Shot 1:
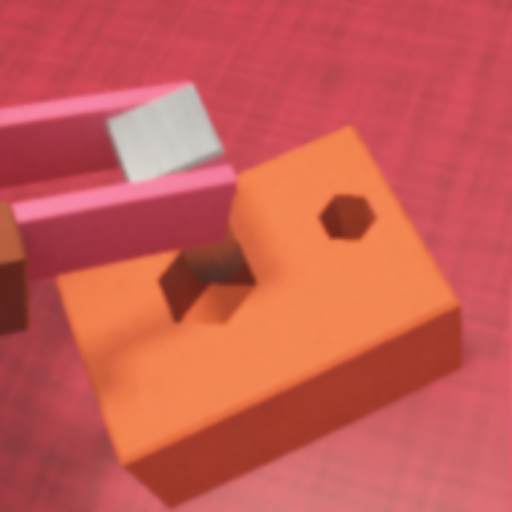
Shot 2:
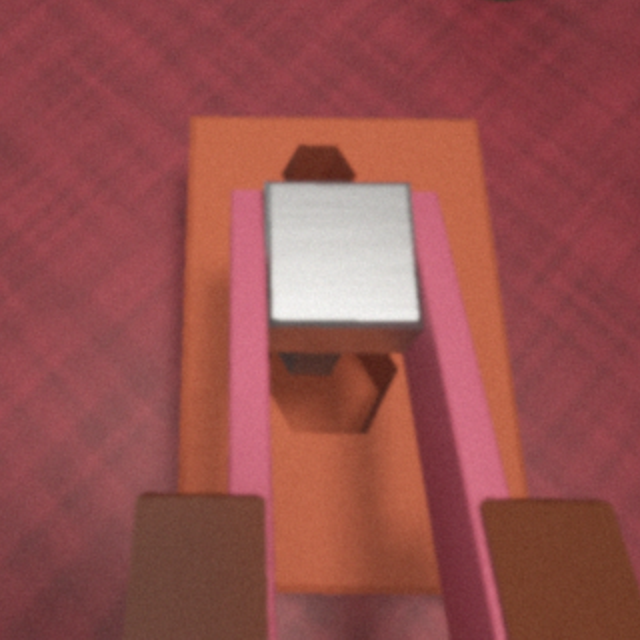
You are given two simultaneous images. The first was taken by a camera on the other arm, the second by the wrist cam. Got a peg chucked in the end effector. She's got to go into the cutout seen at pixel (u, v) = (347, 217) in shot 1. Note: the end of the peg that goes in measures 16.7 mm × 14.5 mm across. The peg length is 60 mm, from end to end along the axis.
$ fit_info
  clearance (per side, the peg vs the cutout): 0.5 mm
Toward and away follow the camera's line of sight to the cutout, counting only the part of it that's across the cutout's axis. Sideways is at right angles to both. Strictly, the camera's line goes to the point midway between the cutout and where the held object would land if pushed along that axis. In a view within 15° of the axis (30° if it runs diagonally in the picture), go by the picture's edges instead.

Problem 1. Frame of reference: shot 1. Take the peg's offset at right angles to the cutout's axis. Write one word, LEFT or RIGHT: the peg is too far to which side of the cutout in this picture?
LEFT
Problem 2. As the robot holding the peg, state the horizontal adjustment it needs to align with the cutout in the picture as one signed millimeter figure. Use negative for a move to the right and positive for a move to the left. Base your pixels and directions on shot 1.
-40 mm
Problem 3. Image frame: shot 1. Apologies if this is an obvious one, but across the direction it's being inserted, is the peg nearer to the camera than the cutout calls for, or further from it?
nearer
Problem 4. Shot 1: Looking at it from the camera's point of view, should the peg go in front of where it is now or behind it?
behind
